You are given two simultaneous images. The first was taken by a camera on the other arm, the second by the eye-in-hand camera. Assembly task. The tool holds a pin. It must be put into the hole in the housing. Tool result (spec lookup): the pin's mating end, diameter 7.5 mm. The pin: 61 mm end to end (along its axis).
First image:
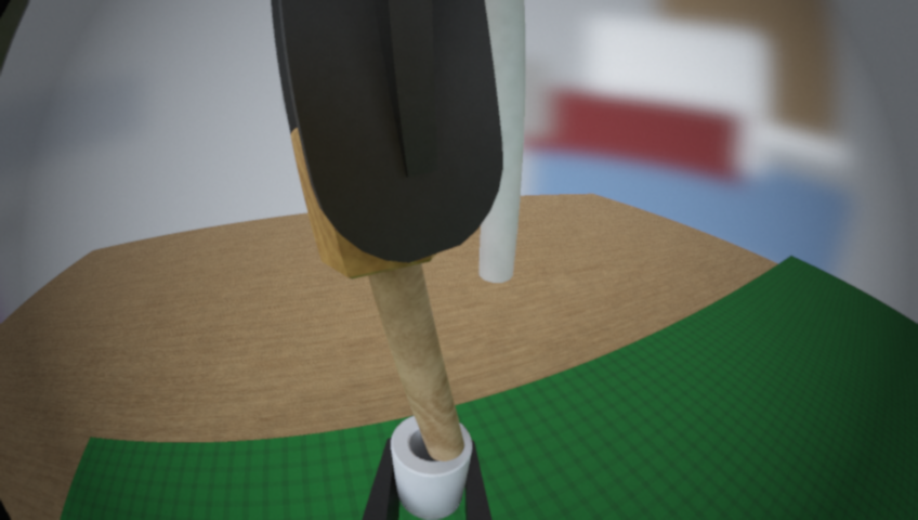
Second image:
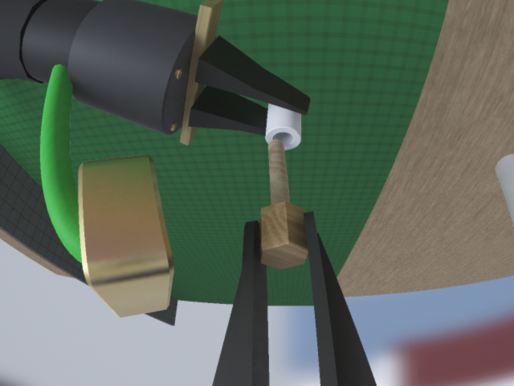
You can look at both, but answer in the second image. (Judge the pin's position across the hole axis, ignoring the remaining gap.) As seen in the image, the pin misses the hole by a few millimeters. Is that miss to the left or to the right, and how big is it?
To the left, 3.4 mm

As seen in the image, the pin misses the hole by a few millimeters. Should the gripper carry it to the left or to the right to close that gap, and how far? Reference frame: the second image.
To the right, 3.4 mm

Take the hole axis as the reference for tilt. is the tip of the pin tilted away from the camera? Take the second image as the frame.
yes

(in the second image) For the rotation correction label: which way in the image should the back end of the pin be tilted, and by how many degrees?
Left, 5°

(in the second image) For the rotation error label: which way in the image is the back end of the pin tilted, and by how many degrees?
Right, 5°

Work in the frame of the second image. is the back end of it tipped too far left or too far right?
right

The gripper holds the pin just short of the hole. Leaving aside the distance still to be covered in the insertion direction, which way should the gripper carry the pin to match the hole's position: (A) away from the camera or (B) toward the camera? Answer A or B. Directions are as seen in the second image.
B

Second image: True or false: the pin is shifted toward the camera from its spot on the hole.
False

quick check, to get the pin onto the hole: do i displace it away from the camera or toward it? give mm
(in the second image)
toward the camera, 2.2 mm
